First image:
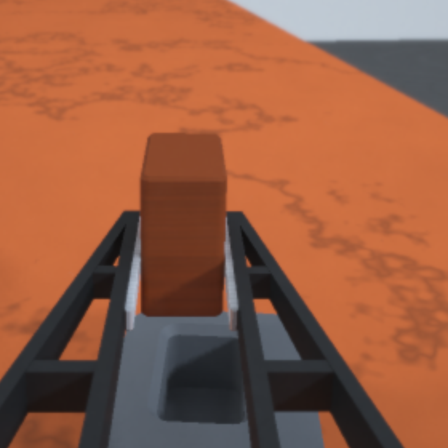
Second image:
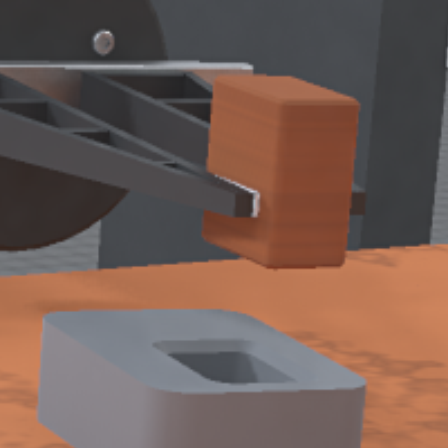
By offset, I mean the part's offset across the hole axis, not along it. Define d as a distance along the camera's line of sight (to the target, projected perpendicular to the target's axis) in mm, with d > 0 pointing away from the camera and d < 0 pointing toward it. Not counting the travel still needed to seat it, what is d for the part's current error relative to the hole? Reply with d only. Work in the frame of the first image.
1.7
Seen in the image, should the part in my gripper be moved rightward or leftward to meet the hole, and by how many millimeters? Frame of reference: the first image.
Rightward, 5.1 mm
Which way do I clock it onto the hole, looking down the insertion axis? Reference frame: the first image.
Clockwise
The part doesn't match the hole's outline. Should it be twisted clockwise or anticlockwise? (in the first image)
clockwise
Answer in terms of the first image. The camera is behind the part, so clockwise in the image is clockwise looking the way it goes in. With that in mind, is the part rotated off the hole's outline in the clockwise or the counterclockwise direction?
It's rotated off in the counterclockwise direction.
